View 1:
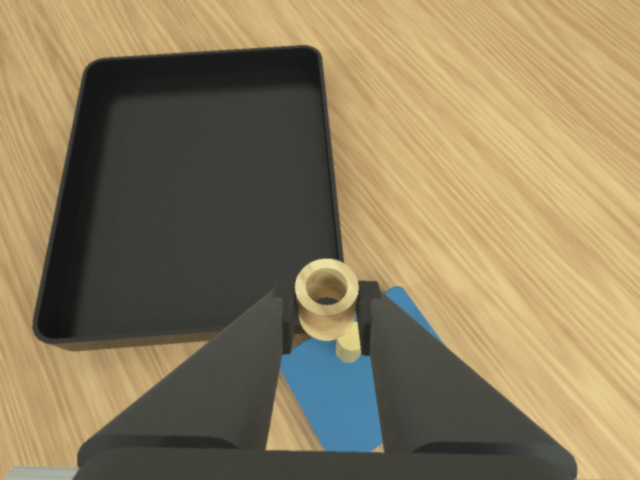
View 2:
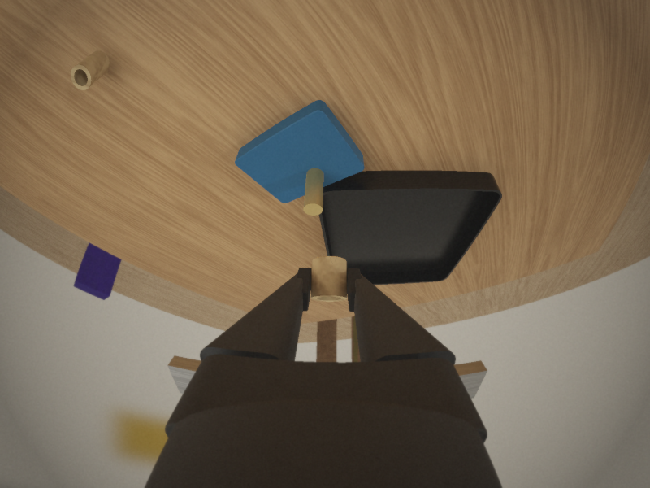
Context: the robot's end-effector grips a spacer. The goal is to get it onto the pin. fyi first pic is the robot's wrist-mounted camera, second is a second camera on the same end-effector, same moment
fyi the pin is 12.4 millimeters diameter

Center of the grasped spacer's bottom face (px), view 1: [326, 314]
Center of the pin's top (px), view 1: [351, 335]
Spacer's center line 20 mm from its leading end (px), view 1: [326, 287]
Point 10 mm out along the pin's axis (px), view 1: [353, 330]
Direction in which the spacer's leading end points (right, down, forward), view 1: [0.02, 0.55, 0.84]
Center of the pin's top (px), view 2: [313, 209]
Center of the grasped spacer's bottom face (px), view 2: [329, 261]
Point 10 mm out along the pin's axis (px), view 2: [312, 222]
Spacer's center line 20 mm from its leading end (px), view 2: [328, 296]
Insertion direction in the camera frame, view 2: [0.02, -0.86, 0.51]
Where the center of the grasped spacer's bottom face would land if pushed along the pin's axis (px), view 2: [329, 209]
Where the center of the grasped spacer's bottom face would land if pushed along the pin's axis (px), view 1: [326, 336]
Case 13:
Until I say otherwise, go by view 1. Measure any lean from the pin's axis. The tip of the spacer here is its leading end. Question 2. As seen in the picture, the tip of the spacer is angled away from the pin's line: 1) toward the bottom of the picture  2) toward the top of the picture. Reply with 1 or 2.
1
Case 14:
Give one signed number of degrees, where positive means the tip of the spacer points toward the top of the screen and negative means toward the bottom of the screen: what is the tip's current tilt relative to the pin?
-9
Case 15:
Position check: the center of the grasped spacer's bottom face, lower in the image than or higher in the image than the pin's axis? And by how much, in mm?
Lower, 0.5 mm
